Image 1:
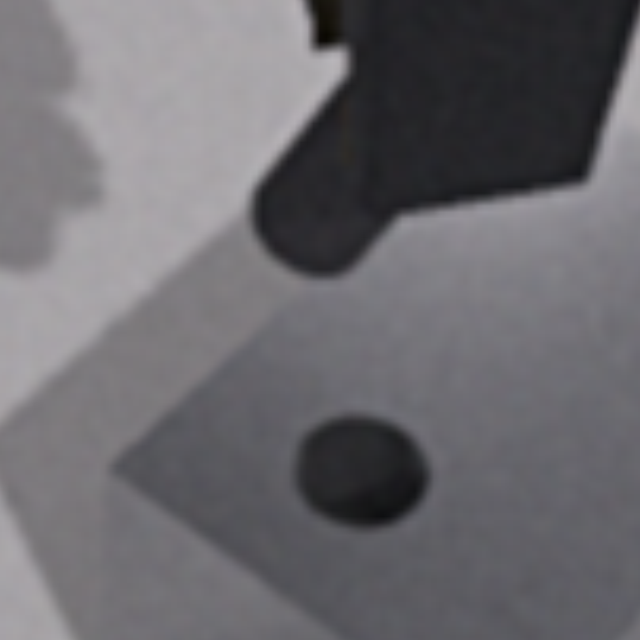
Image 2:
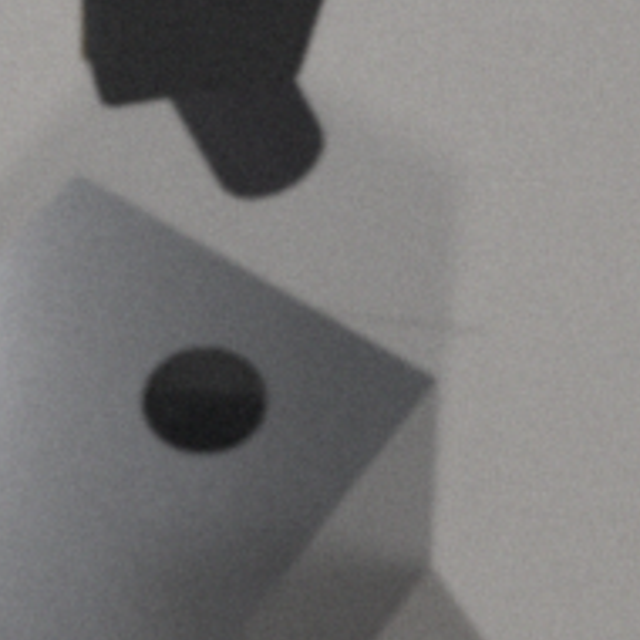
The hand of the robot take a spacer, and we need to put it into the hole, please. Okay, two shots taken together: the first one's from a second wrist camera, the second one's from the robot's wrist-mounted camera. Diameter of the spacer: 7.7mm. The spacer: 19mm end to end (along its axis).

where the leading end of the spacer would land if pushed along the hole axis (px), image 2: (280,380)
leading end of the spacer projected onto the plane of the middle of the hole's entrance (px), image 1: (277,483)
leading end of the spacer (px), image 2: (270,154)
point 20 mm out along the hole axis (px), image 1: (391,275)
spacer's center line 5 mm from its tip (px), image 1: (344,179)
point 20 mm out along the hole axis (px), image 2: (190,232)
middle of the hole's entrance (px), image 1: (361,470)
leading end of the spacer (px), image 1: (308,221)
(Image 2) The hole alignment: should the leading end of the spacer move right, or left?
left
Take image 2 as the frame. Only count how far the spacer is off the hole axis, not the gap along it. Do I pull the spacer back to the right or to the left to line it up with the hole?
left
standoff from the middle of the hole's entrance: 26 mm
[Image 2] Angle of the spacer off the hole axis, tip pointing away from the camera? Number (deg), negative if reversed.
-8.7
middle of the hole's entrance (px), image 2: (204,399)
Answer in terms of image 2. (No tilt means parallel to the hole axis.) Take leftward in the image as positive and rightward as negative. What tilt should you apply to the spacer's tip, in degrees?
20.2°
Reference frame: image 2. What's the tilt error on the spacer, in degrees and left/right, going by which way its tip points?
20.2° right
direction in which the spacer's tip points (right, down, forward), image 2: [0.42, 0.72, 0.55]
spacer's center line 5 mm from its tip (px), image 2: (240,101)
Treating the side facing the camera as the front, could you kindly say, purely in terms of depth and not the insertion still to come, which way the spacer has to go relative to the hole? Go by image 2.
Toward the front
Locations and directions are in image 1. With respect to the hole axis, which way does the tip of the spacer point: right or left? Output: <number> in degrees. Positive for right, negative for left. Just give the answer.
-21.0
